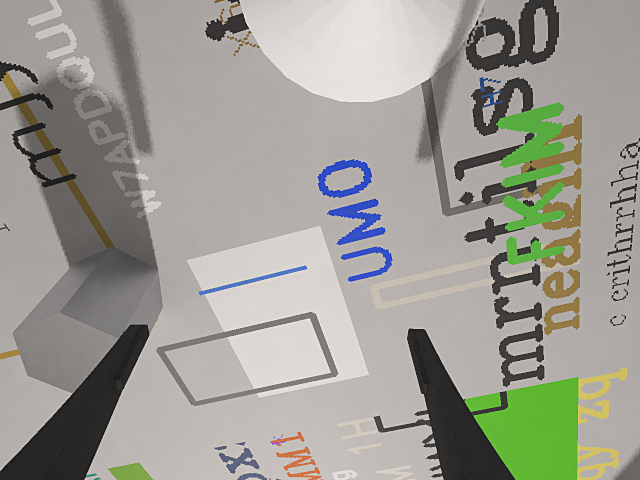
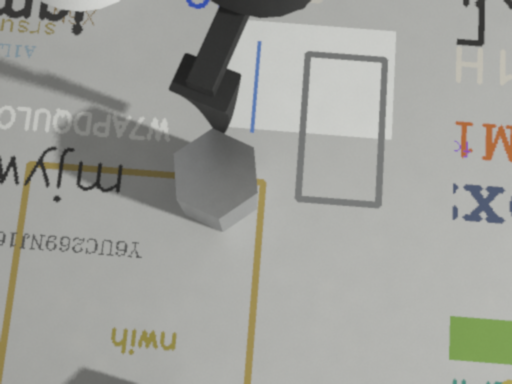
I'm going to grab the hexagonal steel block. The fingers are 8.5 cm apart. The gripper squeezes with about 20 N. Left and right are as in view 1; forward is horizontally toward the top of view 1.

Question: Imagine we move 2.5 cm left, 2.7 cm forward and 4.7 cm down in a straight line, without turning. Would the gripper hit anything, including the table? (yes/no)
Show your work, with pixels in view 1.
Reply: Path of the gripper's tip: [279, 331] to [220, 196]
Height above the table: 3.2 cm to -1.6 cm
After 0.3 cm, a finger hits the hexagonal steel block at [118, 338].
Answer: yes
